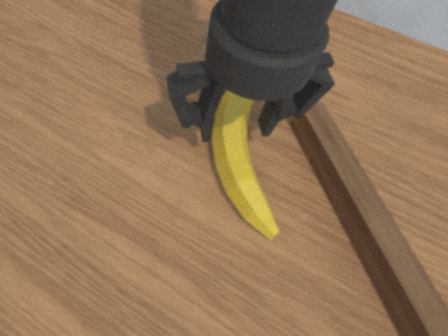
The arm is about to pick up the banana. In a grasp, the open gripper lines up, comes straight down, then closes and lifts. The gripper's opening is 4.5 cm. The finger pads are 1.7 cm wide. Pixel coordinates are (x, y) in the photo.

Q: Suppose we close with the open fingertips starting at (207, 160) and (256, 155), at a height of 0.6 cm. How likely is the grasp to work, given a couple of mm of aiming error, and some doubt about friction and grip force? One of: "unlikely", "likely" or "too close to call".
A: likely
